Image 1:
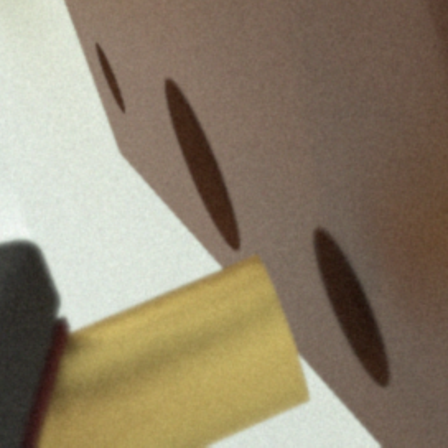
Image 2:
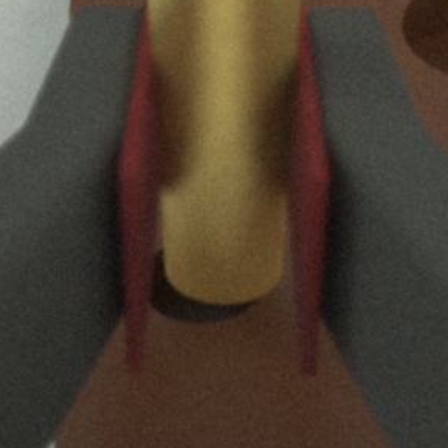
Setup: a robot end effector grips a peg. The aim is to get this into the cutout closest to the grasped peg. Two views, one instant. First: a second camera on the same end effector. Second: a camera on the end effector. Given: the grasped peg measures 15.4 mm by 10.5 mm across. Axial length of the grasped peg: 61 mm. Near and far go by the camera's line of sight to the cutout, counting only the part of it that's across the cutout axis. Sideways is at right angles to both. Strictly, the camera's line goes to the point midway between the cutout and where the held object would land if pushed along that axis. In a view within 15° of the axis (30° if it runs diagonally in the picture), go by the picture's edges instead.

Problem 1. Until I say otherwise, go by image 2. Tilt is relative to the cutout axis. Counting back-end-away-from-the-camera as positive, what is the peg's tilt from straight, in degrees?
9 degrees
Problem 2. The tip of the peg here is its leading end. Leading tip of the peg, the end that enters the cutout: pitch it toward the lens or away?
Away
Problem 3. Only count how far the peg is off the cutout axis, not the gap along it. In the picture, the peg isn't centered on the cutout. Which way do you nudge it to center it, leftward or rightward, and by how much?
Leftward, 3.0 mm
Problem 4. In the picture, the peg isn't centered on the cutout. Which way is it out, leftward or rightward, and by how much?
Rightward, 3.0 mm
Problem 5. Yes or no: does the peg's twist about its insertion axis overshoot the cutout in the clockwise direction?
Yes
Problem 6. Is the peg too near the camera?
Yes
